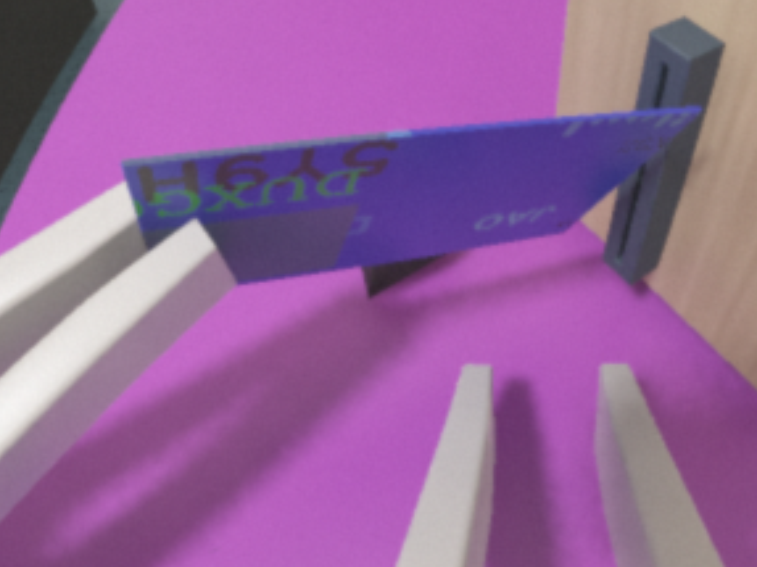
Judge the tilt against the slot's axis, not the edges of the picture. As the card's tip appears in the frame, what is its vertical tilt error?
Tip tilted down
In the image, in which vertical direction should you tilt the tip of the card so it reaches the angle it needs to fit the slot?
Up
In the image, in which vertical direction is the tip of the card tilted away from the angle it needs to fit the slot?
Down
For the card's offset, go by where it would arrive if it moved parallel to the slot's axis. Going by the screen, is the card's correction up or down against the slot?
The correction is down on the screen.
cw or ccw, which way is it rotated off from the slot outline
cw
